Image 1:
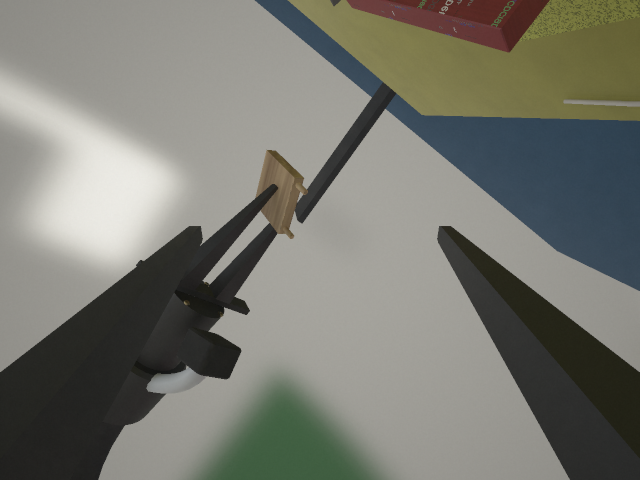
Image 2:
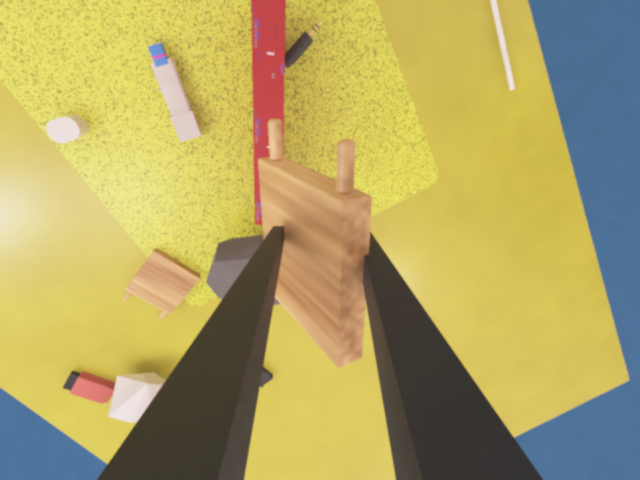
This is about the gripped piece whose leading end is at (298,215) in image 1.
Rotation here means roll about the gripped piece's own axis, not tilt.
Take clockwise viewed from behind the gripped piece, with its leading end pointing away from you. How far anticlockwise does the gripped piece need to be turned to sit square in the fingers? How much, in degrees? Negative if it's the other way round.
32
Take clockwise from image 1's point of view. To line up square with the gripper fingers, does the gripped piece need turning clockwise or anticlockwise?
clockwise
